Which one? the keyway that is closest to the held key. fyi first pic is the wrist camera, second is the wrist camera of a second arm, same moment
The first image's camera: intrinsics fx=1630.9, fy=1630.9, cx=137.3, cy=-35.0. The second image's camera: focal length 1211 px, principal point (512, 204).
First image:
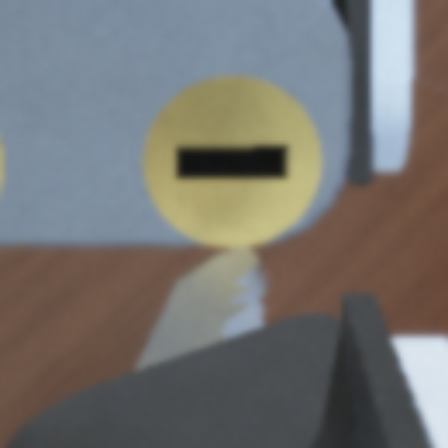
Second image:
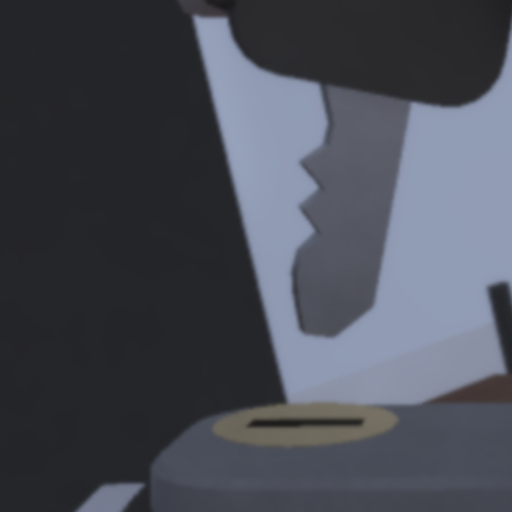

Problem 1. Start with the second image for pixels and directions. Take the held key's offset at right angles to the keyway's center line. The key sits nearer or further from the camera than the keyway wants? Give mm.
Further, 6.1 mm.
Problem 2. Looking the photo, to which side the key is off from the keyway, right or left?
Right
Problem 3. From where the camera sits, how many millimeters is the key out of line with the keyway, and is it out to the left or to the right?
0.9 mm, to the right
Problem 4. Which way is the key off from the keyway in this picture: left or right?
right
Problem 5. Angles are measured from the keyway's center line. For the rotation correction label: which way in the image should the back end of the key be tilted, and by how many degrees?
Left, 11°
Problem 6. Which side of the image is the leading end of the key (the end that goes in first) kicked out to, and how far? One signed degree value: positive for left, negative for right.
11°
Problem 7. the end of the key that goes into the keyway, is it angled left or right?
left
